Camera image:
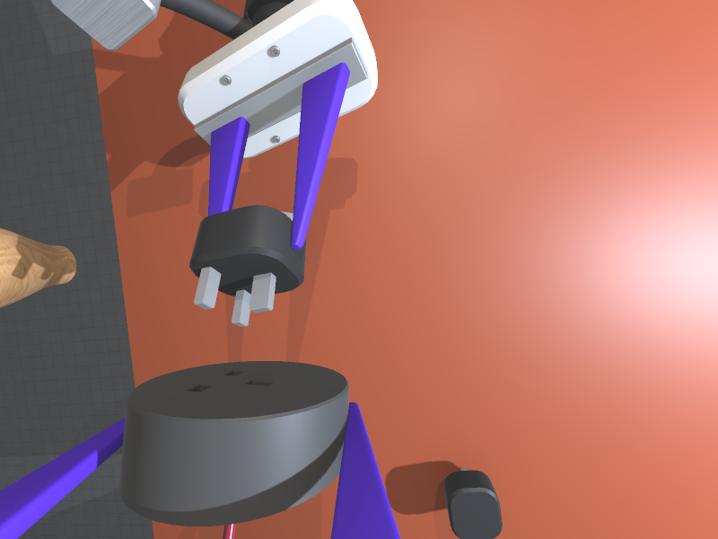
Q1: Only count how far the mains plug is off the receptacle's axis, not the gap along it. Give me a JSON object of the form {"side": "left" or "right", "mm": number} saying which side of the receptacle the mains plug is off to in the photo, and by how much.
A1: {"side": "left", "mm": 0.6}
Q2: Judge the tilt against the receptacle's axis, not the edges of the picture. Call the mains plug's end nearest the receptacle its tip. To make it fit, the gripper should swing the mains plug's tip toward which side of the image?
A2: Right
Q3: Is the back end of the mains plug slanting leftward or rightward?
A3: It slants rightward.
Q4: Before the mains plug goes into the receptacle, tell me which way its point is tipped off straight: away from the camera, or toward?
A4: Toward
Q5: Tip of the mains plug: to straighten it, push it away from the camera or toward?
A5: Away
